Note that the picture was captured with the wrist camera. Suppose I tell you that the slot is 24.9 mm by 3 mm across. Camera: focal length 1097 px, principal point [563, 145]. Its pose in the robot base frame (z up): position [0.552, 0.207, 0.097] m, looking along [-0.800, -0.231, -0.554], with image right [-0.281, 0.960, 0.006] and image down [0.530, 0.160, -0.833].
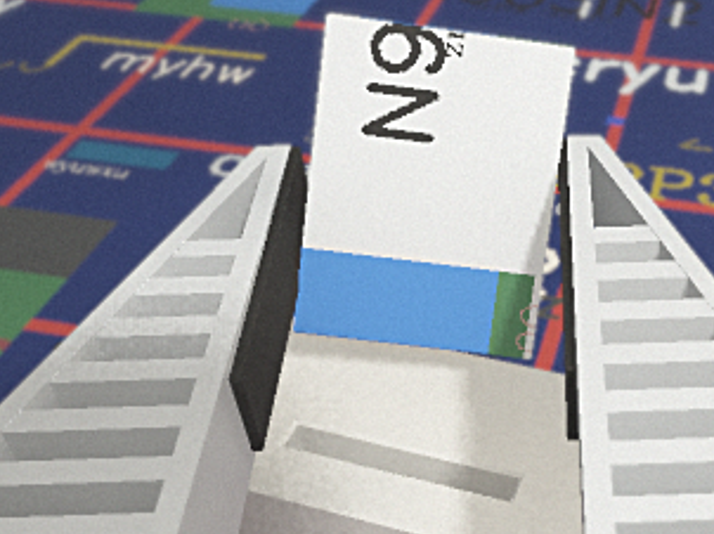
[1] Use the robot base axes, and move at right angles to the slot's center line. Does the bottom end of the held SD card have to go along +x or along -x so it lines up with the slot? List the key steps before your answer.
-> Move right ≈ -2.6 mm, along [-0.46, 0.89, 0.00]
Move farther from the camera ≈ -5.5 mm, along [-0.89, -0.46, 0.00]
x: -2.6 × -0.46 + -5.5 × -0.89 = 6.1 mm
So: +x

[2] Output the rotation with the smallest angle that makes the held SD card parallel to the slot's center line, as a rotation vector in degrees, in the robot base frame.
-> [1, 26, 0]

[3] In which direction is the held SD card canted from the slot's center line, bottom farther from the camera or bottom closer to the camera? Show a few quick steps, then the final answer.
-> If it were straight, the held SD card would be seen about 47° from end-on
It's seen about 70° from end-on
Its upper end leans 70 - 47 = 23° farther from the camera, so its bottom points closer to the camera
So: Closer

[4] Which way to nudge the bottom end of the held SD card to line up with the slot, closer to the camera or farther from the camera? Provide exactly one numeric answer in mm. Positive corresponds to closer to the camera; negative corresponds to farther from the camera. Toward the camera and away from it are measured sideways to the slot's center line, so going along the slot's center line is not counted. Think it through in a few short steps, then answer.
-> Bottom at [413, 343], slot at [399, 459]
Gap along the axis ≈ 10.6 mm
Pushed straight in, it lands at [420, 415]
Its miss has a component of 40.5 px farther from the camera
Scale that way ≈ 7.3 px/mm
Offset = 40.5 / 7.3 = 5.5 mm
So: +5.5

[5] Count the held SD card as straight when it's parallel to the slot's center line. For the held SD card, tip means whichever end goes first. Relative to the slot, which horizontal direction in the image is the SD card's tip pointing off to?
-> Left

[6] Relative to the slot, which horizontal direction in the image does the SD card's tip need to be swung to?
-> Right

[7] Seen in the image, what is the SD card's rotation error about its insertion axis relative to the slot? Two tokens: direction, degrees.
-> anticlockwise 18

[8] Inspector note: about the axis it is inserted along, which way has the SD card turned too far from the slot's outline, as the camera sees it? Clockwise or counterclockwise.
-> counterclockwise

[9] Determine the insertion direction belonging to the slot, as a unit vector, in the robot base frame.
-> [0.00, 0.00, -1.00]
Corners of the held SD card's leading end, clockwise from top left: [296, 326], [530, 353], [530, 360], [292, 332]
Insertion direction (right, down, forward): [-0.01, 0.83, 0.55]
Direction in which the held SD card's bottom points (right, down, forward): [-0.14, 0.98, 0.15]
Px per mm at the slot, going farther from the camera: 7.6
